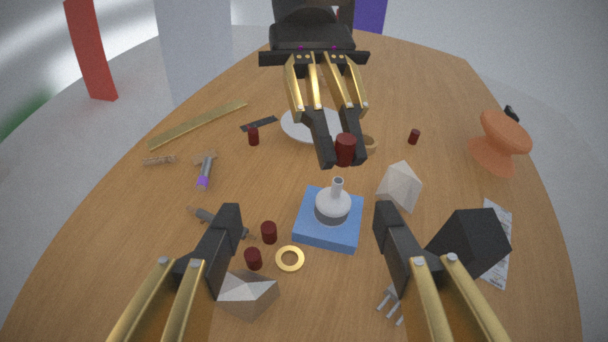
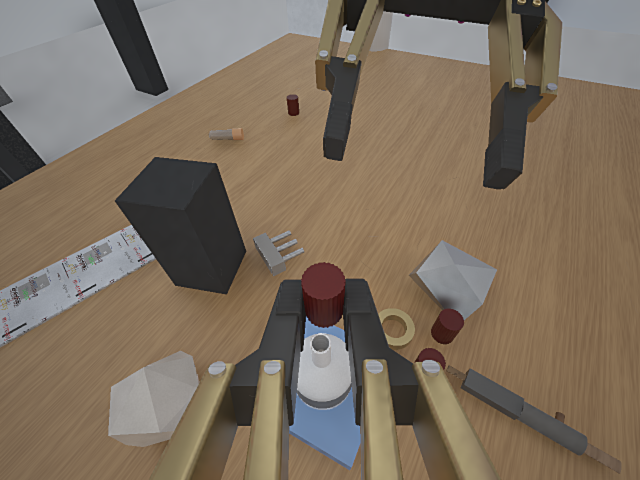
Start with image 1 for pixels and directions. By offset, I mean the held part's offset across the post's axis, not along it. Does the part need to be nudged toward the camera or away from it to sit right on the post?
Away from it
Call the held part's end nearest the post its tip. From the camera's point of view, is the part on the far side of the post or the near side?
The near side
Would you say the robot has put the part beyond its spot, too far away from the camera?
No
